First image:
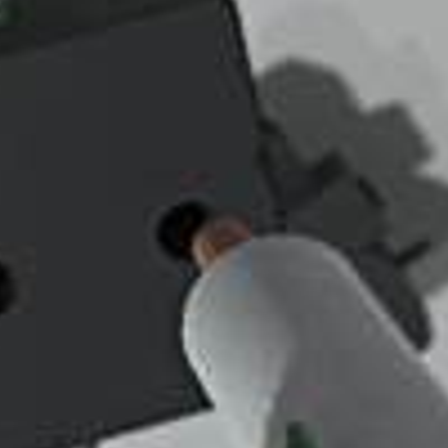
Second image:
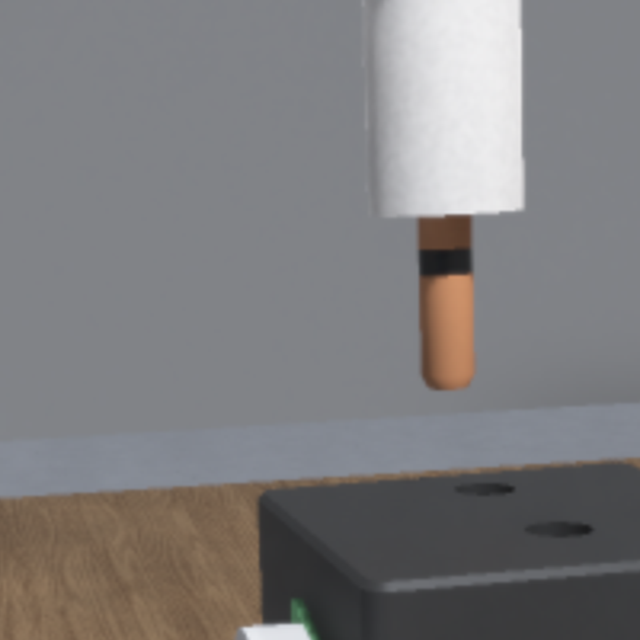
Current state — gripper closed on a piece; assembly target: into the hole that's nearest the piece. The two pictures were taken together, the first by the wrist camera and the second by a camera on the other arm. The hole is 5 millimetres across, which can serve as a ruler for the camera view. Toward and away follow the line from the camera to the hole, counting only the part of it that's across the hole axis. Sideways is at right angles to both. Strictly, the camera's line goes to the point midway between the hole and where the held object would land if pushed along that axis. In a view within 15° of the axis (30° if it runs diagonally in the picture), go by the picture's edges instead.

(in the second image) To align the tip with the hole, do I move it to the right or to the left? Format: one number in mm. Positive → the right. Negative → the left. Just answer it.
2.8

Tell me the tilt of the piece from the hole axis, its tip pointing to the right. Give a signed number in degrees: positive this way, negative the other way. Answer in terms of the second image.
0
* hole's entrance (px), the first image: (189, 232)
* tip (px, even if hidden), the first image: (219, 240)
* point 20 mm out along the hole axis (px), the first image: (254, 340)
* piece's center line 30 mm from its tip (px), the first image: (342, 423)
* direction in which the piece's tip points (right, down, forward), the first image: [-0.10, -0.37, 0.92]
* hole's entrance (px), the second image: (484, 489)
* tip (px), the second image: (447, 387)
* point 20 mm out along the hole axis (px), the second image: (481, 248)
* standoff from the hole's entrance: 8.7 mm
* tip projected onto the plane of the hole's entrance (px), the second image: (449, 489)
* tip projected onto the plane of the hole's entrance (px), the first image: (192, 197)
